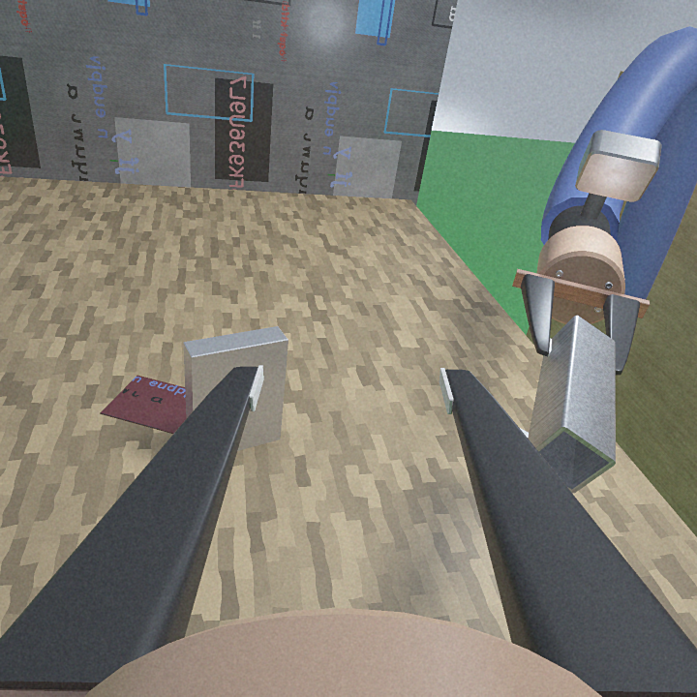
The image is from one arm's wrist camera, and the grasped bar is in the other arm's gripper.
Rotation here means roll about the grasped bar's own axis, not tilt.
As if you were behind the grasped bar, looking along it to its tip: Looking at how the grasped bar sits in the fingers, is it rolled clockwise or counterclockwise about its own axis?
Counterclockwise
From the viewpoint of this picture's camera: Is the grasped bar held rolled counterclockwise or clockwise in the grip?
Clockwise
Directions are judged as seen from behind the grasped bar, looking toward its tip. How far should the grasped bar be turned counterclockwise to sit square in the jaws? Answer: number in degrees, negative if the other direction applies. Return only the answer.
-21.2
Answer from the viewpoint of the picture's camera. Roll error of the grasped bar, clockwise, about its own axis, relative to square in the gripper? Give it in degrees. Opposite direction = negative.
21.2
